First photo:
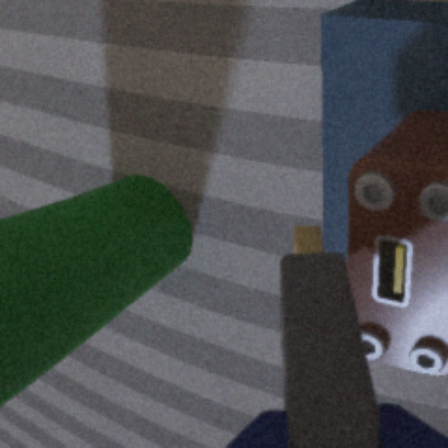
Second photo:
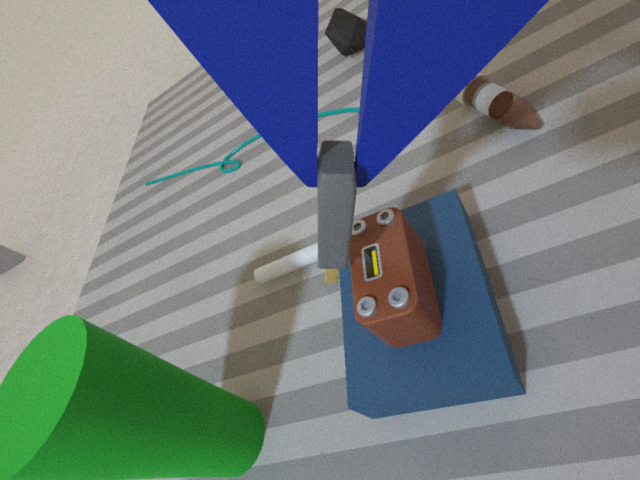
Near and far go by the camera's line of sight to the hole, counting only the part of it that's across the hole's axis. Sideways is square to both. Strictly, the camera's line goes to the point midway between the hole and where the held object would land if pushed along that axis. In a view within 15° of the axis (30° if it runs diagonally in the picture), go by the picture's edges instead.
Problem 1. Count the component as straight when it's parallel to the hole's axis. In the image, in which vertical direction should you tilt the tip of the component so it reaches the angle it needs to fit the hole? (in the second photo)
Up

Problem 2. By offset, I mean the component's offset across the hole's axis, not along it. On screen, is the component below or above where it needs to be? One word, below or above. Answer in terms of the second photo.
below

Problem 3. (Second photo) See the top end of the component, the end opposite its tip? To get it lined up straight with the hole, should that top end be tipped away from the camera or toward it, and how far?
Away from the camera, 20 degrees.

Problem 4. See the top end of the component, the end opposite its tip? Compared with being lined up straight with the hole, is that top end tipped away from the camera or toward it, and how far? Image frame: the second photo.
Toward the camera, 20 degrees.

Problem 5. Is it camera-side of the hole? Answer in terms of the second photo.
No.

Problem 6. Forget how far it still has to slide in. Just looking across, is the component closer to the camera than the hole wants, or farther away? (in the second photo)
farther away

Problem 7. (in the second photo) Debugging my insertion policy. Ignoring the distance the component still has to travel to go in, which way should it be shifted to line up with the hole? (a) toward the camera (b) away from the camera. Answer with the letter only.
a
